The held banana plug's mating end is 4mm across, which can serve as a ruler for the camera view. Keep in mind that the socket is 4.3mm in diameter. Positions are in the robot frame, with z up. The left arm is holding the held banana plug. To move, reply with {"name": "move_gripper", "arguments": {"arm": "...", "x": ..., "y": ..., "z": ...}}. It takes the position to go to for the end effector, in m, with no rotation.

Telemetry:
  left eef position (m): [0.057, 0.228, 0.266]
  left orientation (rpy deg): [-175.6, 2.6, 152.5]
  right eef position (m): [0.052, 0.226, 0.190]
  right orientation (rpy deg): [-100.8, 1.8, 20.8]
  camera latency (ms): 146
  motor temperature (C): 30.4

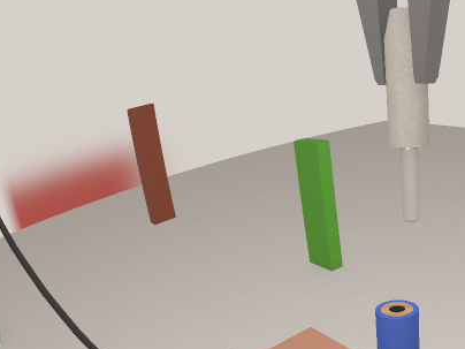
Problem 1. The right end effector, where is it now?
[0.052, 0.226, 0.190]
